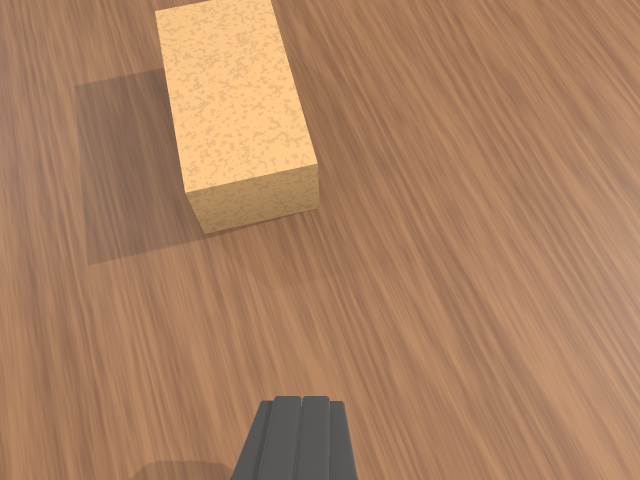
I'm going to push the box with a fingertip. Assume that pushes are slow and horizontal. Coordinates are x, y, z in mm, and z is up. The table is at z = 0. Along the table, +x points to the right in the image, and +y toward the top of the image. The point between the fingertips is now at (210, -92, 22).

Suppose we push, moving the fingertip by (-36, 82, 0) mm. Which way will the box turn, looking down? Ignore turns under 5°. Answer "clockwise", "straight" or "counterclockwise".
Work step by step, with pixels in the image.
The push goes from (302, 424) to (189, 144).
In the image, it goes mostly up.
The center of mass is at (236, 108). Projected to the push's height, it's at (232, 92).
The push's line passes left of the center of mass.
Pushing up, left of the center of mass, turns it clockwise.
Answer: clockwise
